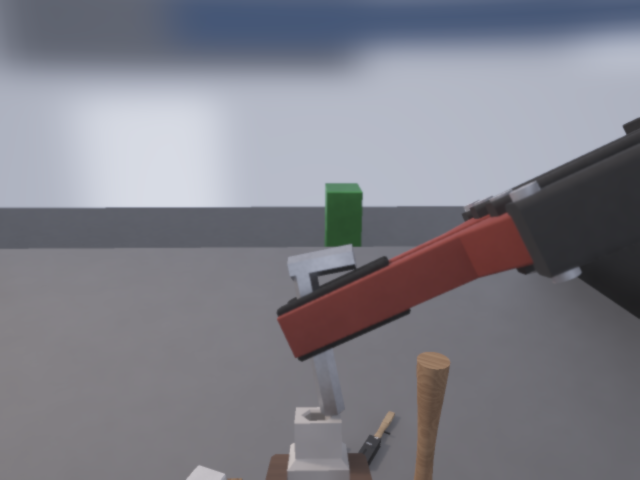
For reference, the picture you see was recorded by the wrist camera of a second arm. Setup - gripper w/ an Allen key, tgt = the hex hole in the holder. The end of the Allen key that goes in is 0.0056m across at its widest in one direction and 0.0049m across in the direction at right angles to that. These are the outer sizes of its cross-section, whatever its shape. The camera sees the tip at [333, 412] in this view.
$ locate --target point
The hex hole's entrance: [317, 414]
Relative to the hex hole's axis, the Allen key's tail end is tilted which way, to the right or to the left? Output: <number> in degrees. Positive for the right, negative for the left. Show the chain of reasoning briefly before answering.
Tip at [333, 412]
30 mm back along its center line: [306, 282]
If it were straight, that would be at [331, 279]
The difference has a component of 25.8 px to the left
At about 4.46 px/mm, that's 25.8 / 4.46 = 5.8 mm
Its tail end leans asin(5.8 / 30) = 11° that way, so its tip points to the right
Final answer: -11

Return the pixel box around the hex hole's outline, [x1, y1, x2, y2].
[304, 410, 331, 419]

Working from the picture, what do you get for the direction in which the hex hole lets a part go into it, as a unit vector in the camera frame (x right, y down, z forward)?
[0.01, 1.00, 0.03]

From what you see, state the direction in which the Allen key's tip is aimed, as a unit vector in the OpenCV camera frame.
[0.20, 0.98, 0.01]

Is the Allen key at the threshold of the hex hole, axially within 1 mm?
Yes

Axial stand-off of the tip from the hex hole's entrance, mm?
0.6 mm

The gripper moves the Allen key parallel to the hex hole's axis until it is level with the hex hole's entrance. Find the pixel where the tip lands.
[333, 414]
